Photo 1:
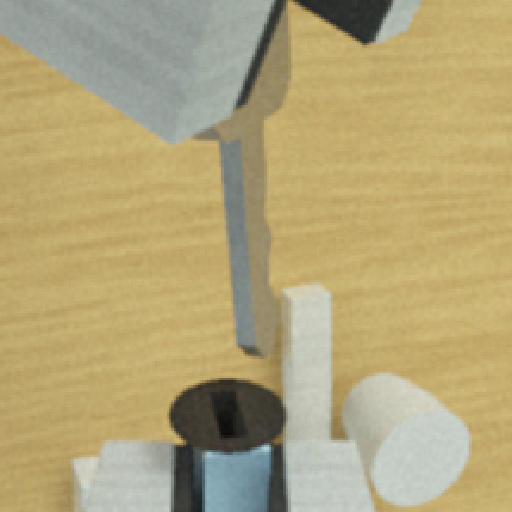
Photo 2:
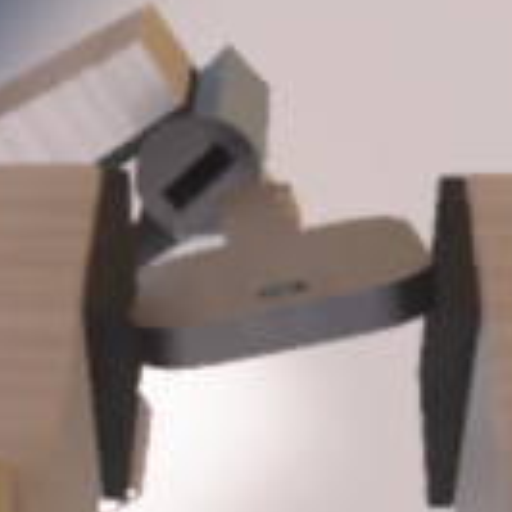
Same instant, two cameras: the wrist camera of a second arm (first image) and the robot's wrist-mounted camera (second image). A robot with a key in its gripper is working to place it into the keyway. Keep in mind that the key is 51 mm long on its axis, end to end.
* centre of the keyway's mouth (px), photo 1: (227, 414)
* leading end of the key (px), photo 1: (260, 353)
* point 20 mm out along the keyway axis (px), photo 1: (228, 264)
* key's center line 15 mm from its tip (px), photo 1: (251, 232)
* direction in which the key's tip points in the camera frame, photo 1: [0.08, 0.83, 0.56]
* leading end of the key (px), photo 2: (257, 194)
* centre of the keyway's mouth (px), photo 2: (198, 177)
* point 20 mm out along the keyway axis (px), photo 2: (185, 245)
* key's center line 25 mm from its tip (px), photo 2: (271, 248)
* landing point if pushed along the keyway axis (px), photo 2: (258, 179)
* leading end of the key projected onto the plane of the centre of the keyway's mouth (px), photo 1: (259, 386)
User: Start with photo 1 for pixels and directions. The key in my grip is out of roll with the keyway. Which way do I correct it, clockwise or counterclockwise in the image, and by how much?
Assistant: Counterclockwise, by 32°.
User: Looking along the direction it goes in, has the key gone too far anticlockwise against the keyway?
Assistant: No
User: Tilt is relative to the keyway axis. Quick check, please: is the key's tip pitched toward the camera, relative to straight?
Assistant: Yes
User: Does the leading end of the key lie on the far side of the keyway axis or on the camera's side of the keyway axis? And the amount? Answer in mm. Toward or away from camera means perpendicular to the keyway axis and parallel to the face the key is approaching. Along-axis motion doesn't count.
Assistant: 5.4 mm to the far side
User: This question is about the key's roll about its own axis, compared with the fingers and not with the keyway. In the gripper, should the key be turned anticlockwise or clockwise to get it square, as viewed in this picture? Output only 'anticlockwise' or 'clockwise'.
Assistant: clockwise
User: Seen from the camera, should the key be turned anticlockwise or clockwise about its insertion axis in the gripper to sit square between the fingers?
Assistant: Clockwise
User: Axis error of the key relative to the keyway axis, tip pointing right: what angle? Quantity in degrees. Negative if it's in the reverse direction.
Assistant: 5
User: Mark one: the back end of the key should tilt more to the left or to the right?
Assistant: right
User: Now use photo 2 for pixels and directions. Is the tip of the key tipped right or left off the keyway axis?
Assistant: left
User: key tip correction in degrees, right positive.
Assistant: 3
